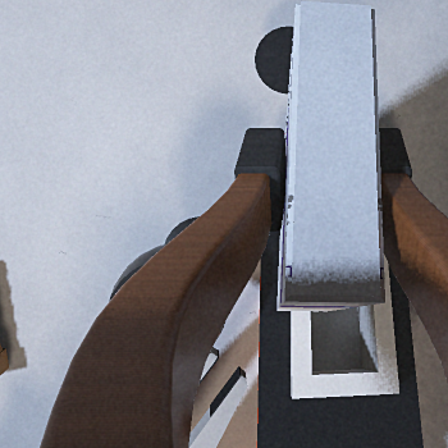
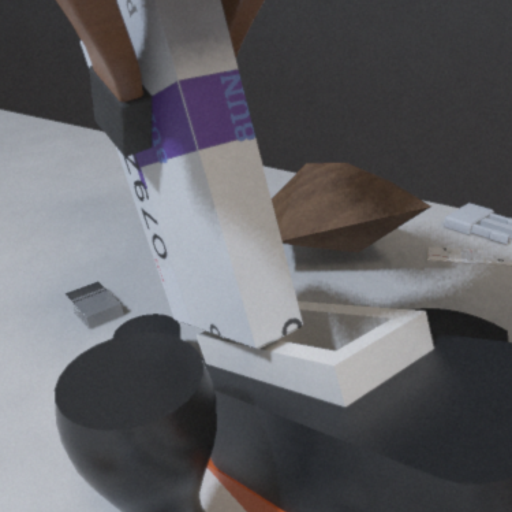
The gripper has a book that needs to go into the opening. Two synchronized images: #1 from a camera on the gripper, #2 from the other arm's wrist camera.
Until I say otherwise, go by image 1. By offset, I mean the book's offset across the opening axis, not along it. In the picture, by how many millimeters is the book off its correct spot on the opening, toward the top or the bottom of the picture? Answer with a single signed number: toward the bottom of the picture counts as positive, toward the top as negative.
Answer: -16 mm
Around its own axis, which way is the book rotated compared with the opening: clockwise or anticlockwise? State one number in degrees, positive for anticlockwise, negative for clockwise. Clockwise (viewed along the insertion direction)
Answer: -2
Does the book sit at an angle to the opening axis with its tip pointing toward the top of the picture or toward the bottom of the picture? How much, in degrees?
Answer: up, 3°
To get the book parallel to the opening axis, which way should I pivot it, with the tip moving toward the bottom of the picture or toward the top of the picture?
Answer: down
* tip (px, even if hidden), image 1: (303, 224)
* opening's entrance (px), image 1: (340, 272)
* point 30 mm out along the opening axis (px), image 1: (352, 259)
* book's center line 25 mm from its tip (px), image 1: (308, 210)
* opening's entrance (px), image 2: (295, 324)
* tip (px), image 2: (232, 324)
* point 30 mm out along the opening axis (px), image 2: (269, 234)
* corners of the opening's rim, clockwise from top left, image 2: (219, 329), (267, 306), (392, 318), (335, 351)
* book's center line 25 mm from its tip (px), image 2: (210, 252)
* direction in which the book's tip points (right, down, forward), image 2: [0.25, 0.91, 0.32]
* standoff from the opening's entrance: 0.004 m
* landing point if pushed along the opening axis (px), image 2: (236, 336)
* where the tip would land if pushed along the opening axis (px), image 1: (303, 226)
